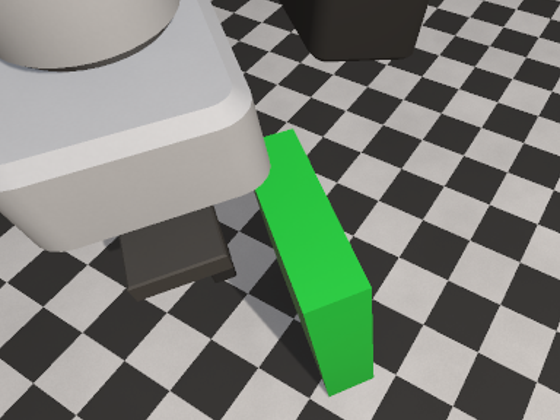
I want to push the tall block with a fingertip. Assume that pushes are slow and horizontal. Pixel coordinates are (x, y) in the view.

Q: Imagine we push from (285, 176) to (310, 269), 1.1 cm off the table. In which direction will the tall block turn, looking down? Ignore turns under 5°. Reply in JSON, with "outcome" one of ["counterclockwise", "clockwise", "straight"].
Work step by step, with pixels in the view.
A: In the view, it goes mostly down.
The center of mass is at (312, 272). Projected to the push's height, it's at (320, 306).
The push's line passes through the center of mass.
Pushing down, through the center of mass, slides it with almost no turn.
Answer: {"outcome": "straight"}
